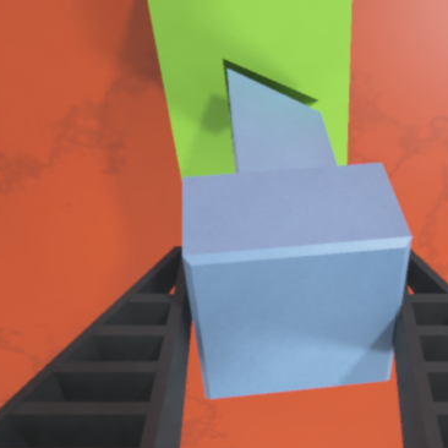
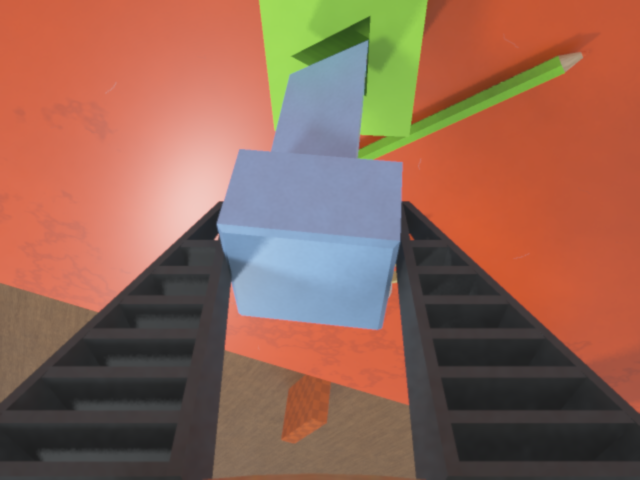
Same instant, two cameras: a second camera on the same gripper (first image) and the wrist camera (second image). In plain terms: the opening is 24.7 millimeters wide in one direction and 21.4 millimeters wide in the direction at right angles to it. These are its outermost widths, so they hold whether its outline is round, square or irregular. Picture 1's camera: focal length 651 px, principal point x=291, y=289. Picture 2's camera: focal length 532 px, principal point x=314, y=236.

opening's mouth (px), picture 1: x=258, y=105
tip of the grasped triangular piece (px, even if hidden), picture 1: x=260, y=113
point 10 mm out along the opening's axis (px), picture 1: x=262, y=128
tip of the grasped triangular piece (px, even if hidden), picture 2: x=340, y=75
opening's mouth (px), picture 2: x=342, y=57
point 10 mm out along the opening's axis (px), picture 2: x=339, y=79
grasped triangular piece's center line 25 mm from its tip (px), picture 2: x=330, y=139
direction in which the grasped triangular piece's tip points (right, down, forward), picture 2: [0.12, -0.79, 0.60]
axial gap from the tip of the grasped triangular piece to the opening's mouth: 6.0 mm
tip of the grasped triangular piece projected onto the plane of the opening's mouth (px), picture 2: x=341, y=62
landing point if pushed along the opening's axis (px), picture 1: x=258, y=100
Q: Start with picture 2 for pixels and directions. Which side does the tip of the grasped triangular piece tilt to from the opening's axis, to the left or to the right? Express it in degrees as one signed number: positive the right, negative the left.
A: 0
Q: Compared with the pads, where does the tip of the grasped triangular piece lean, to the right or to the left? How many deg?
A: 7° right
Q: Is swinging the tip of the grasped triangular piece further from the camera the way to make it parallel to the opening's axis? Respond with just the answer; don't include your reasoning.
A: yes
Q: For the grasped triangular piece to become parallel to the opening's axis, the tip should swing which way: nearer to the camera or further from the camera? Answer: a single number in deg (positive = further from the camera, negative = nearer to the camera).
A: 2
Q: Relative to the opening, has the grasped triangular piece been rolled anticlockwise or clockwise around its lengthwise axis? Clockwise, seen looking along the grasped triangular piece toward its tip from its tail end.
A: clockwise
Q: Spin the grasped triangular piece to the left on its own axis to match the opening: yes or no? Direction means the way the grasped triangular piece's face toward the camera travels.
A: yes
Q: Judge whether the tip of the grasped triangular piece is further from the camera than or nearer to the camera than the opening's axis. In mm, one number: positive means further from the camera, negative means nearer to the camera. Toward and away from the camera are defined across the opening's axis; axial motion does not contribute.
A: 1.4
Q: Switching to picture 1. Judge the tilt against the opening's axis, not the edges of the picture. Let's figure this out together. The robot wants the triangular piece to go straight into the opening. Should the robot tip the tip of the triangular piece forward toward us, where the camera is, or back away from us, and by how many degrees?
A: Forward toward us, 2 degrees.
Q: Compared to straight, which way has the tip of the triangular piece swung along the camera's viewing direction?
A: Away from the camera
